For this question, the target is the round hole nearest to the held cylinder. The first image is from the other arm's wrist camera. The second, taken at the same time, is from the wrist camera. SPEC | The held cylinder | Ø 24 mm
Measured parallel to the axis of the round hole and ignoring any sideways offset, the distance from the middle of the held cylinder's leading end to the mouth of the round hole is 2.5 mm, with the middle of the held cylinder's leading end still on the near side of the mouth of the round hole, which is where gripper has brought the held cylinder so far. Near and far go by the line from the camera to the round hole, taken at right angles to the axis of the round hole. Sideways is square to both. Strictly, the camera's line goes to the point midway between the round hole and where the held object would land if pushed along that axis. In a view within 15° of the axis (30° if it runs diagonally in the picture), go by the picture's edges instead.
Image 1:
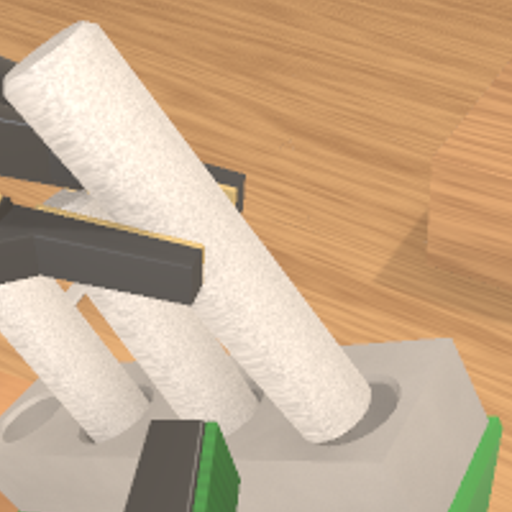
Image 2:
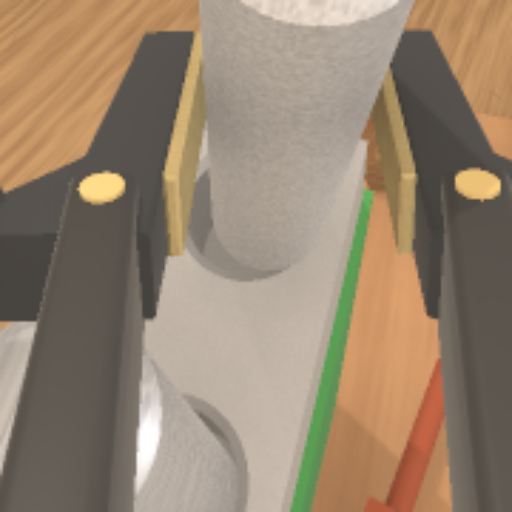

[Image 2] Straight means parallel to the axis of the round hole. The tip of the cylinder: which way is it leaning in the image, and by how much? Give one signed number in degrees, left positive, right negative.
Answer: 4°

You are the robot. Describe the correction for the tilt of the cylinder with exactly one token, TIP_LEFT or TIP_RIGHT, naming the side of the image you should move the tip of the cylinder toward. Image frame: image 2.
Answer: TIP_RIGHT

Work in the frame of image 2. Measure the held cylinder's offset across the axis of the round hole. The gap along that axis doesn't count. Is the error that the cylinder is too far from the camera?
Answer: No

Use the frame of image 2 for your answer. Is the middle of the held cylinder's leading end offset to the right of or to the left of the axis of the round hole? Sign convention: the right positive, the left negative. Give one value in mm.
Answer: 4.1

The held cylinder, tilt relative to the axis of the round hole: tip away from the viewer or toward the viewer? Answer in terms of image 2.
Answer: away
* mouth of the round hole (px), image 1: (352, 408)
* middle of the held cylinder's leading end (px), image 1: (338, 414)
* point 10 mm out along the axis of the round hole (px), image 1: (337, 383)
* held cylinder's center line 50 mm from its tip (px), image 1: (235, 287)
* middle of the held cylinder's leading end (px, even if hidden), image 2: (269, 213)
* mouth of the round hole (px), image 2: (248, 207)
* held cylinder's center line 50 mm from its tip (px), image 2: (281, 133)
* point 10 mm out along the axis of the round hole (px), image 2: (244, 190)
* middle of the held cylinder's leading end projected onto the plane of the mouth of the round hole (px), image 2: (269, 217)
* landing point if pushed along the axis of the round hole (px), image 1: (342, 420)
